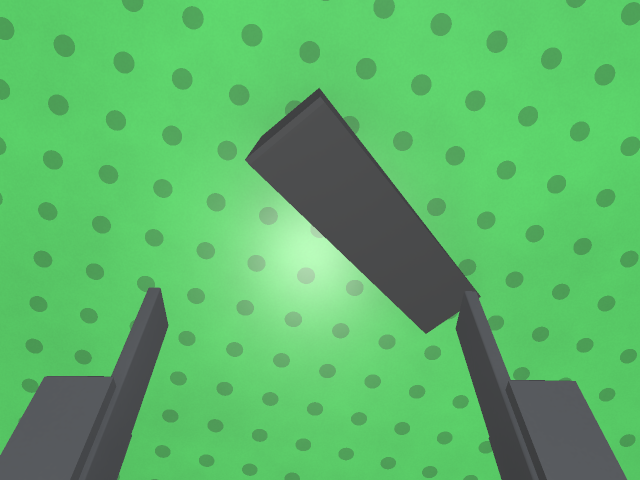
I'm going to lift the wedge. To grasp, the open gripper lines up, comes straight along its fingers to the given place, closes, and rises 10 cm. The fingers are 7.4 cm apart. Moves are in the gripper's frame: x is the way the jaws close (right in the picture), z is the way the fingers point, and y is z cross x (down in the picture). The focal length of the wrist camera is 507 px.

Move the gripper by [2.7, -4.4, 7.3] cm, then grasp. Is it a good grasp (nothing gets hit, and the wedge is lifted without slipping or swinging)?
No

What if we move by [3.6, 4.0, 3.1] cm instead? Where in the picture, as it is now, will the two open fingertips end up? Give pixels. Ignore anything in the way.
[310, 333] and [523, 335]

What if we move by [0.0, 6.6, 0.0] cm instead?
[197, 457] and [424, 458]

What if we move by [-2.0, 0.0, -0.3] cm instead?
[80, 314] and [381, 317]

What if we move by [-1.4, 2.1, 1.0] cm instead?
[136, 336] and [391, 339]

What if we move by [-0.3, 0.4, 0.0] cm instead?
[154, 319] and [443, 322]

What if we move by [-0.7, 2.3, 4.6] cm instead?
[189, 265] and [399, 268]
